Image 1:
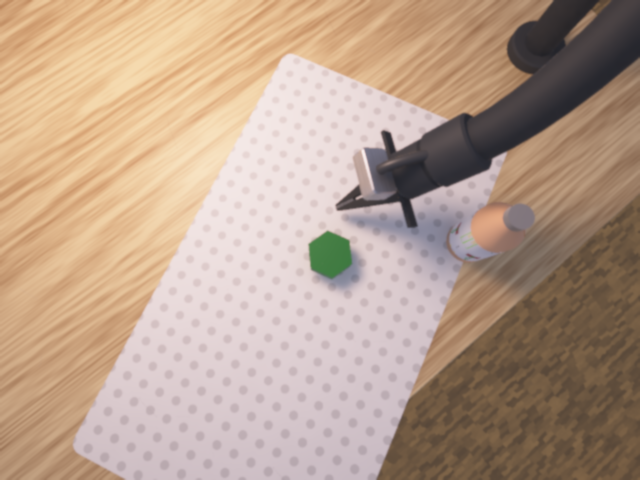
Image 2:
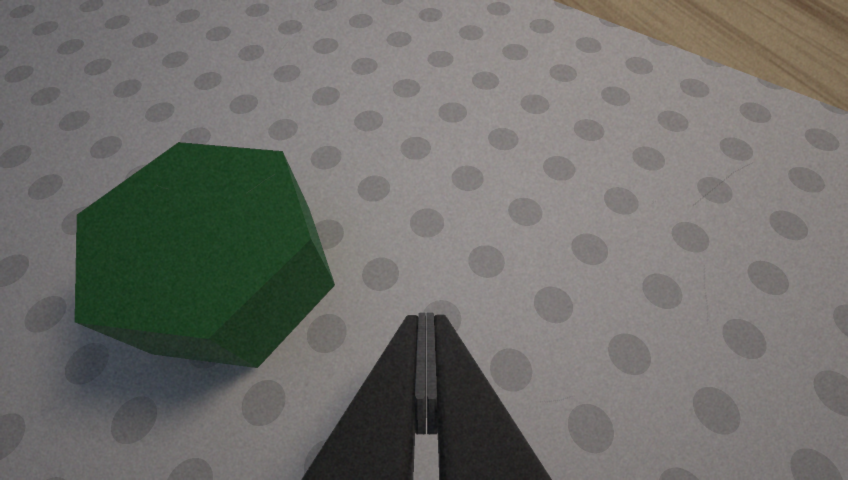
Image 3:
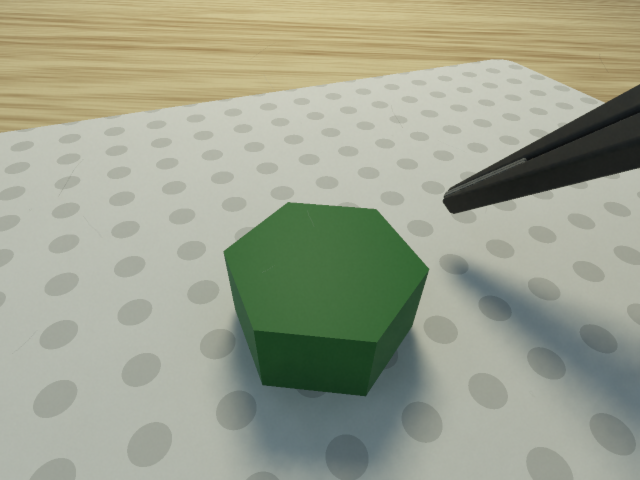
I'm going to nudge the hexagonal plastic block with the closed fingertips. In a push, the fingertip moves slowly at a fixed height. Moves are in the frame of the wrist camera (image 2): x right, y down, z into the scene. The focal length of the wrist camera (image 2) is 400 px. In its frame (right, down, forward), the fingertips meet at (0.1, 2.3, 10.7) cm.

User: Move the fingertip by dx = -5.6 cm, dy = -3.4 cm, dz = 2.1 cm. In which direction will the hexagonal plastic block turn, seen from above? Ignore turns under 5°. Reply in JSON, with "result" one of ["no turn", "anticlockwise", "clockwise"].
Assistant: {"result": "anticlockwise"}

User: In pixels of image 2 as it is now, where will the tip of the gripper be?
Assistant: (252, 204)

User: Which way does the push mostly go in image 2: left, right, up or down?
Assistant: left

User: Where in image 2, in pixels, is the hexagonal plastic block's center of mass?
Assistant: (217, 253)

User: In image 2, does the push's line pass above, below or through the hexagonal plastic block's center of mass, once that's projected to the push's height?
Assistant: Above it

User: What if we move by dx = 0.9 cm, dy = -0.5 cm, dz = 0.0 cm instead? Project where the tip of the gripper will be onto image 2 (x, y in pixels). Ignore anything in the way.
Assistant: (458, 308)
